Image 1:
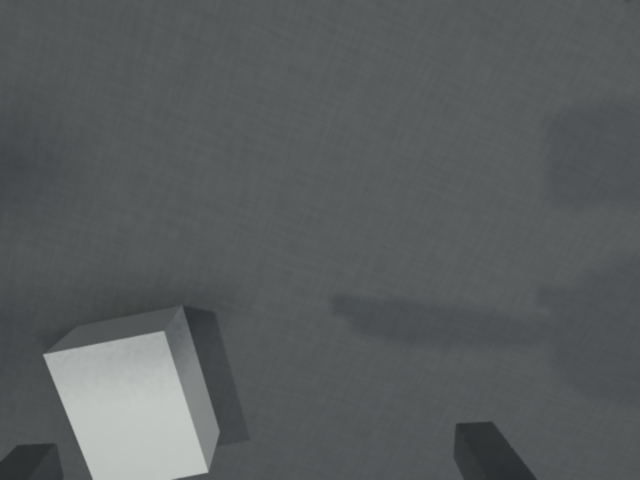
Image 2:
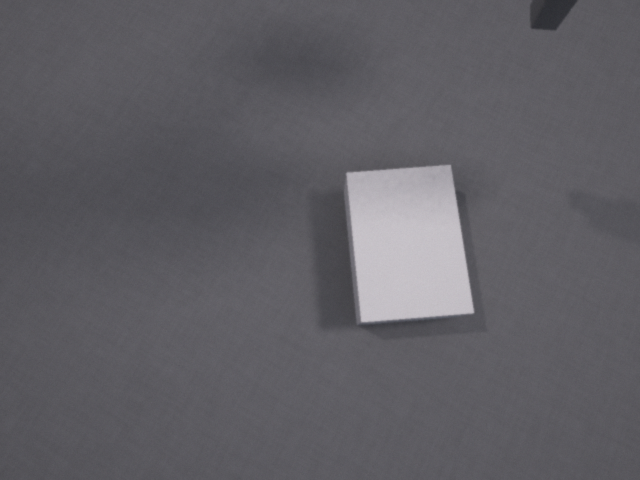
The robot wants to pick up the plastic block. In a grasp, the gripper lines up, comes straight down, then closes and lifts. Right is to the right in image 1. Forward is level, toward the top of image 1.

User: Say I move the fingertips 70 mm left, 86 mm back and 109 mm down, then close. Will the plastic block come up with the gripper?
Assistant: Yes.

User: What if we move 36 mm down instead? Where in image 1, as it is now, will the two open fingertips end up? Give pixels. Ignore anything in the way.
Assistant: [130, 369] and [411, 356]

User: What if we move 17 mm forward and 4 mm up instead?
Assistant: [35, 404] and [468, 384]

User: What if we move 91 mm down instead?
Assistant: [183, 298] and [378, 290]

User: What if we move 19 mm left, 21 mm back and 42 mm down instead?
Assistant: [84, 418] and [345, 405]
